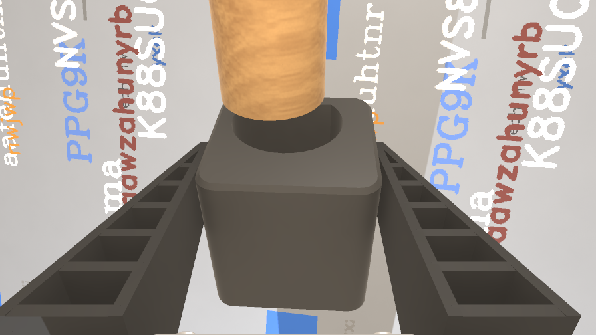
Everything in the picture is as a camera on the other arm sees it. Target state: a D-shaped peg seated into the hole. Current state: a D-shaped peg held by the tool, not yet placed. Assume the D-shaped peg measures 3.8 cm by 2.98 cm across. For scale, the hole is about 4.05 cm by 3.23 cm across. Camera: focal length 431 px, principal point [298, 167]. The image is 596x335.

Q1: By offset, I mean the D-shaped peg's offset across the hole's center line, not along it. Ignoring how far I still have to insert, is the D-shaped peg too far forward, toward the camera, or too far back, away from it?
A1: It's too far back.

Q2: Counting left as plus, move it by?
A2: -4.8 mm

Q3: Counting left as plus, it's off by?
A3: 4.8 mm

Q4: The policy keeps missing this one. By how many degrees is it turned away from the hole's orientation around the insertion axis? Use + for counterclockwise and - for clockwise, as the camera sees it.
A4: 26°

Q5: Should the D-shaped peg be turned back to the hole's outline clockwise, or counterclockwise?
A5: clockwise
